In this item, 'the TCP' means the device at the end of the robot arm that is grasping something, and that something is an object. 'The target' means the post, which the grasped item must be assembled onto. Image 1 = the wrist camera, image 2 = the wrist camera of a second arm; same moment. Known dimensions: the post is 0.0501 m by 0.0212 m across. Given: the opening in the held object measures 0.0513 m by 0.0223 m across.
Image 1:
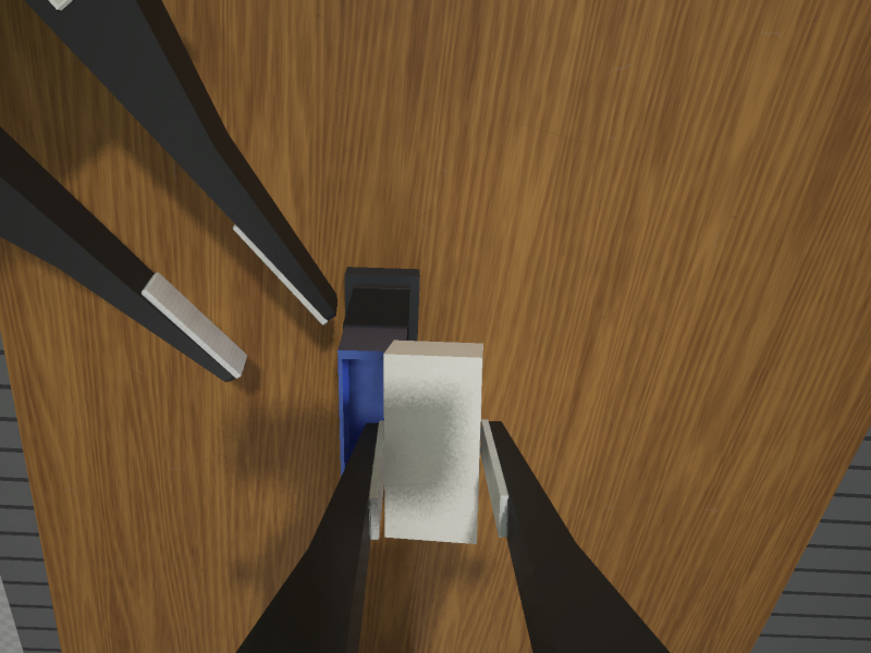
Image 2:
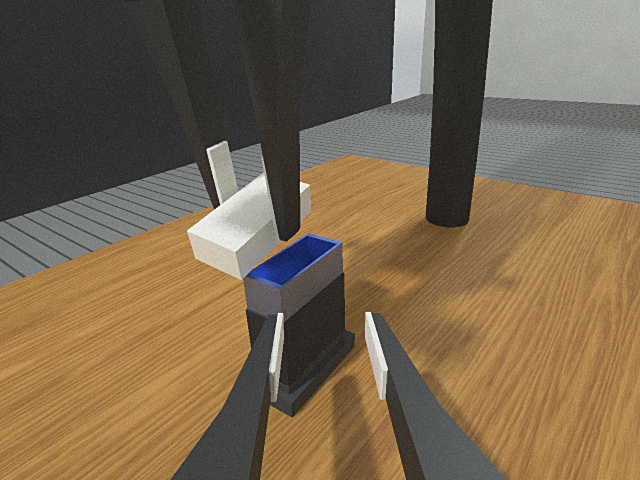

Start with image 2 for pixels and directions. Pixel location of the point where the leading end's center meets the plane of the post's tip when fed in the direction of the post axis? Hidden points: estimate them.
(258, 249)
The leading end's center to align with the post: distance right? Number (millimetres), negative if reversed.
17.4
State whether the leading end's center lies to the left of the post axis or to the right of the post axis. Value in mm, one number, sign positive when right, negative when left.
-17.4
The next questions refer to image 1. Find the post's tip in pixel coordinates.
(372, 419)
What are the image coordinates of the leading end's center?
(437, 428)
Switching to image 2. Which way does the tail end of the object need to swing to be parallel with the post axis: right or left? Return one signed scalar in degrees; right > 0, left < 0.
1
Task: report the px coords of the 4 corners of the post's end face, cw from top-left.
(242, 275), (308, 233), (342, 242), (279, 289)
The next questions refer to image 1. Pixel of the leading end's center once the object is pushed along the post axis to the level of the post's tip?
(436, 413)
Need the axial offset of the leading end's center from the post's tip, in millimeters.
8.6
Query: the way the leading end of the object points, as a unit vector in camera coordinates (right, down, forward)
[0.11, -0.20, 0.97]
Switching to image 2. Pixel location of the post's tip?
(295, 257)
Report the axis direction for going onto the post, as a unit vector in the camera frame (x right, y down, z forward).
[0.04, 0.89, 0.45]
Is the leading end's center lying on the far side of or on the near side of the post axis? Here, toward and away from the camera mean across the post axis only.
Far side
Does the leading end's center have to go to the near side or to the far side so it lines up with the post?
Near side
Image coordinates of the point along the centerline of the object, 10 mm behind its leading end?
(254, 217)
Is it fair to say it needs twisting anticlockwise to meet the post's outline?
No
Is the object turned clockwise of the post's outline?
No.
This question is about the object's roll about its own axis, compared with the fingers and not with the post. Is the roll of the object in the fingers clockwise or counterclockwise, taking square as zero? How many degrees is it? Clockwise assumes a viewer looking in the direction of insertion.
1° clockwise
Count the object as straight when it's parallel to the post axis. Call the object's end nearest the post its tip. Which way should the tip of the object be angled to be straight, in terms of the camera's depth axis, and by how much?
Toward the camera, 14°
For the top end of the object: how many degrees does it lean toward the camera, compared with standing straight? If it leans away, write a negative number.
+14°
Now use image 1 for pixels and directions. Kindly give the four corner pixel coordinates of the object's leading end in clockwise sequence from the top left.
(394, 339), (483, 343), (478, 513), (394, 507)
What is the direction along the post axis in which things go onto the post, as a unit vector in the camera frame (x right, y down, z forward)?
[-0.02, -0.40, 0.92]
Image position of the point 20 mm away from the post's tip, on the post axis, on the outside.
(367, 457)
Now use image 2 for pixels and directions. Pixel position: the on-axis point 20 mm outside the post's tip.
(293, 219)
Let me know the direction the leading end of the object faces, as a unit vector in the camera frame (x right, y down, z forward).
[0.03, 0.76, 0.65]
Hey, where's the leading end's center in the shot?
(257, 234)
